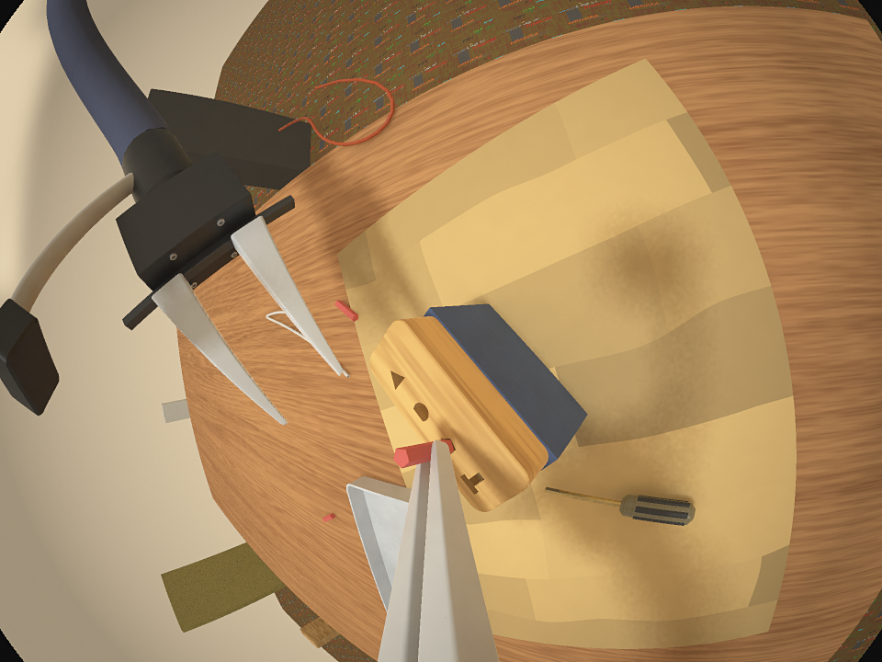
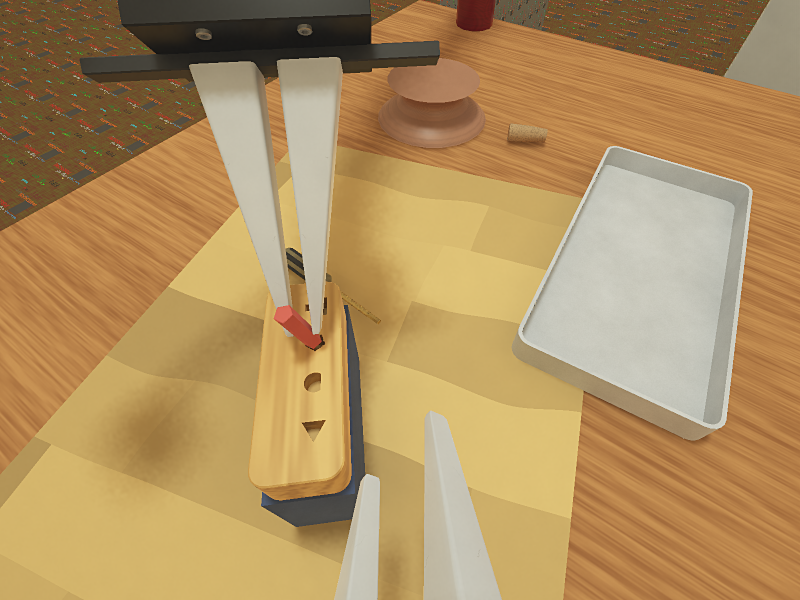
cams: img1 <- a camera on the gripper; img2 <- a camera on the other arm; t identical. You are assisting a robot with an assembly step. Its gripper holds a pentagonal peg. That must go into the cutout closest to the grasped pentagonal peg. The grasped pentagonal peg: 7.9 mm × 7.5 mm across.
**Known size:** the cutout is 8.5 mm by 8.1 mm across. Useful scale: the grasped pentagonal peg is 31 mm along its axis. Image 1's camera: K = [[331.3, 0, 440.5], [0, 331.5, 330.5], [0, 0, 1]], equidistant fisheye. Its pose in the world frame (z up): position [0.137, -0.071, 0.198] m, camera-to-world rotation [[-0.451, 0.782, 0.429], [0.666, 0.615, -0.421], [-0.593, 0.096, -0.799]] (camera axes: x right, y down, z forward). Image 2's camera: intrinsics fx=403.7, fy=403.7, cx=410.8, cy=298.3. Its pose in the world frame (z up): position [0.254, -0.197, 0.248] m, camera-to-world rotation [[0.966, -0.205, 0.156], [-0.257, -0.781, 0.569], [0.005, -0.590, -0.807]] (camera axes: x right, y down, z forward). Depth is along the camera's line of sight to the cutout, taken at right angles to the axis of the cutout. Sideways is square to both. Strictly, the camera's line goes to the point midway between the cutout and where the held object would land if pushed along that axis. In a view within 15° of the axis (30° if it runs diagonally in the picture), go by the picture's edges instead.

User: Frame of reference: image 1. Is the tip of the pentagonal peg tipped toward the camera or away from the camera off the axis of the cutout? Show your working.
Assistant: Tip at [446, 447]
30 mm back along its center line: [402, 457]
If it were straight, that would be at [400, 474]
The difference has a component of 8.6 px toward the camera
At about 1.64 px/mm, that's 8.6 / 1.64 = 5.2 mm
Its rear end leans asin(5.2 / 30) = 10° that way, so its tip points away from the camera
=> Away
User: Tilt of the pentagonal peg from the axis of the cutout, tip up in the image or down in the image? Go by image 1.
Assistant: Down
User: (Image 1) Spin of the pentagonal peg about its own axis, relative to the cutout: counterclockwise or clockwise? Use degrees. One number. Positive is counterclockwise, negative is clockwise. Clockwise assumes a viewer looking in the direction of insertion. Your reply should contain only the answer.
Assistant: 0
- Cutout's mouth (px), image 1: [446, 446]
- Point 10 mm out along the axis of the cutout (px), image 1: [433, 454]
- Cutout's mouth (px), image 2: [315, 342]
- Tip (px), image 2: [313, 340]
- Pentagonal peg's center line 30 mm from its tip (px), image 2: [283, 314]
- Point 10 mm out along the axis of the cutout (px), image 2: [311, 330]
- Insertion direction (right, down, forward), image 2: [-0.01, 0.59, 0.81]
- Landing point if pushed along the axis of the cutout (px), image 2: [313, 341]
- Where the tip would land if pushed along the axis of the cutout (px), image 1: [448, 446]
